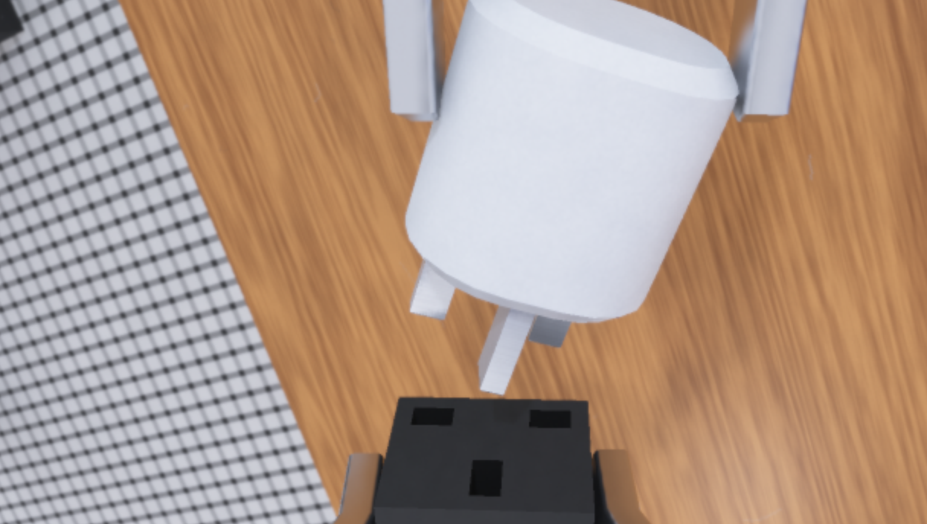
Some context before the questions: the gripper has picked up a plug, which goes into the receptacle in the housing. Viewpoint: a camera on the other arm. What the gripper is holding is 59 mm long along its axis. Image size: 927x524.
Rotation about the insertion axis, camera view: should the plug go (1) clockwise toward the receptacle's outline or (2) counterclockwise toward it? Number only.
1

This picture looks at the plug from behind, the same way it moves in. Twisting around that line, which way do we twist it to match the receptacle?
Clockwise.

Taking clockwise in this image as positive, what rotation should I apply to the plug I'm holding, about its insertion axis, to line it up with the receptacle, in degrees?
+6°

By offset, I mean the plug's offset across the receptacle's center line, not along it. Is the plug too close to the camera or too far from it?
Too far

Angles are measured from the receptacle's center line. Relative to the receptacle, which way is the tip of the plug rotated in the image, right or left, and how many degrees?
Left, 18 degrees
